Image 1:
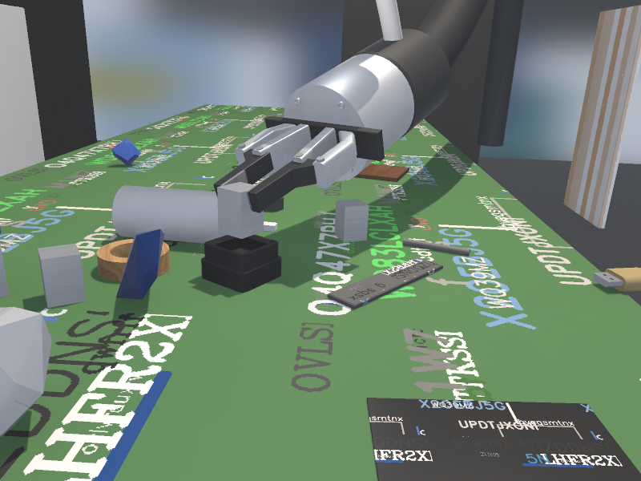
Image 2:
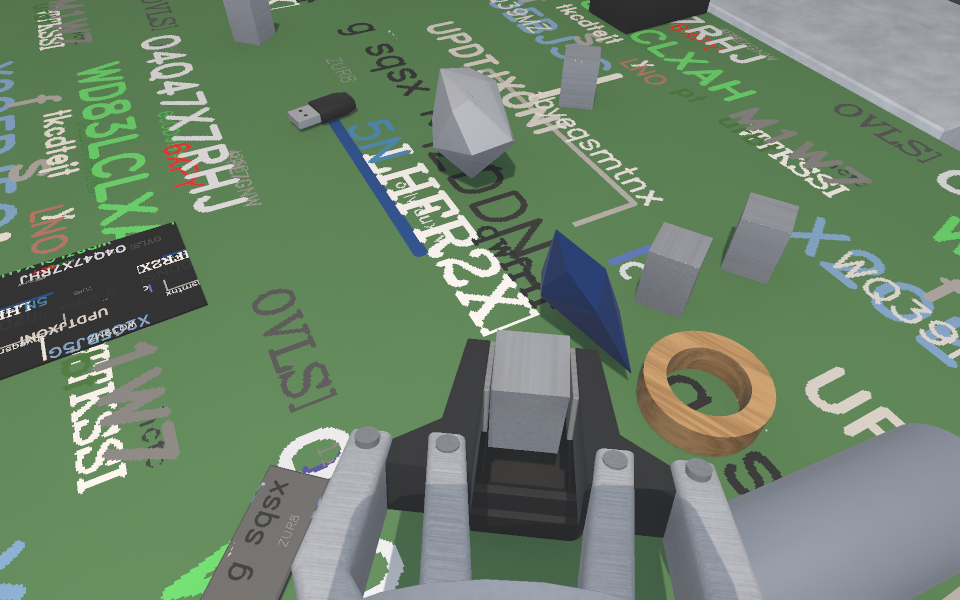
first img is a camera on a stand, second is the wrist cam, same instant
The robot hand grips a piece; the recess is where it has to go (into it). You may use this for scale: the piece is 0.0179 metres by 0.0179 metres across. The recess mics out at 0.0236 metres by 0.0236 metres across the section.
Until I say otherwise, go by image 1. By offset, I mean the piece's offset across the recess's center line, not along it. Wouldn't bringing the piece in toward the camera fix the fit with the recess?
No
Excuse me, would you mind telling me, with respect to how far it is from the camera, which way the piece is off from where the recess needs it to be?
Too near the camera
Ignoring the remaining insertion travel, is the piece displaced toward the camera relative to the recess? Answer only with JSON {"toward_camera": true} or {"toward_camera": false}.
{"toward_camera": true}
